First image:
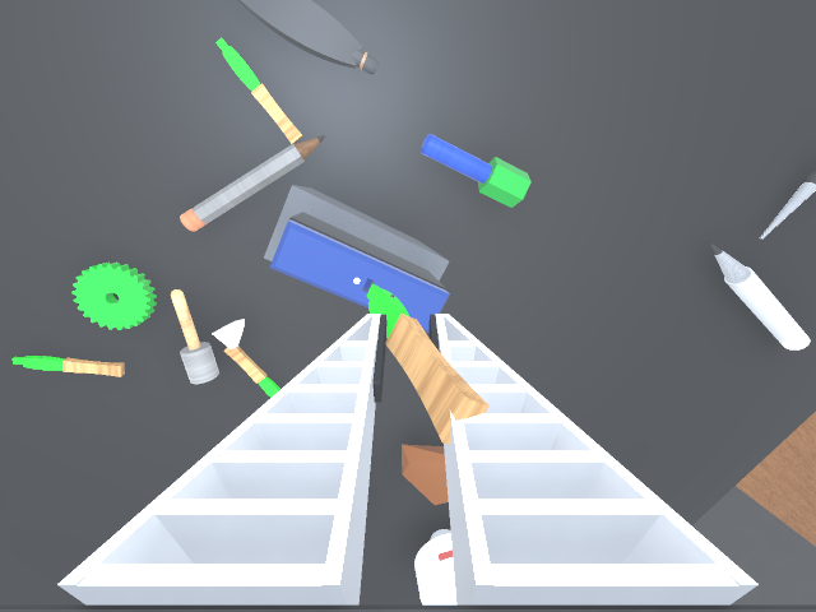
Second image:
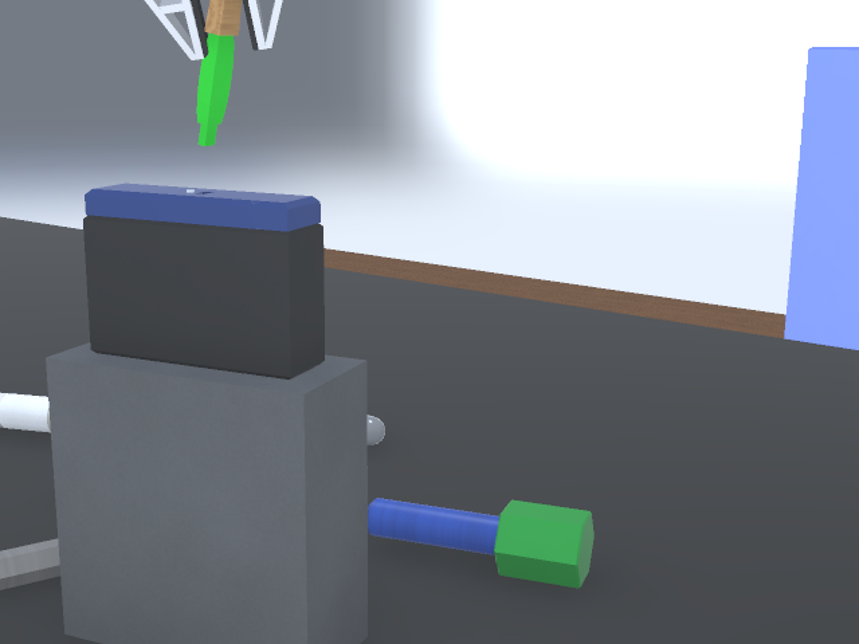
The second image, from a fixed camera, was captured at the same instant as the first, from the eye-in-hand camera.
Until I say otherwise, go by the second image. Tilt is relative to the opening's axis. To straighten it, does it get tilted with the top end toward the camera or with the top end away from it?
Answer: Top away
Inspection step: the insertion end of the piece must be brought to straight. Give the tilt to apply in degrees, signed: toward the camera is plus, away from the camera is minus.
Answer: 7°
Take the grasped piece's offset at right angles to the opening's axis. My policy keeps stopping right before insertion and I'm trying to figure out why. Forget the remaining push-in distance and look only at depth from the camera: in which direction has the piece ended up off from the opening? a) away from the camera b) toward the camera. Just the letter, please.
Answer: a
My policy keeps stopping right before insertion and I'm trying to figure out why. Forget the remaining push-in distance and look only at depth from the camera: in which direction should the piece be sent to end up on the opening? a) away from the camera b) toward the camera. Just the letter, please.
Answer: b
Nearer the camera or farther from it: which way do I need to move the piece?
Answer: Nearer the camera.
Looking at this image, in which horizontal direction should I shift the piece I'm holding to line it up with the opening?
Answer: To the left.
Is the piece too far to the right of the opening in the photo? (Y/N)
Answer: Y
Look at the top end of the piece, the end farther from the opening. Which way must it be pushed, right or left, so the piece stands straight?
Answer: Left
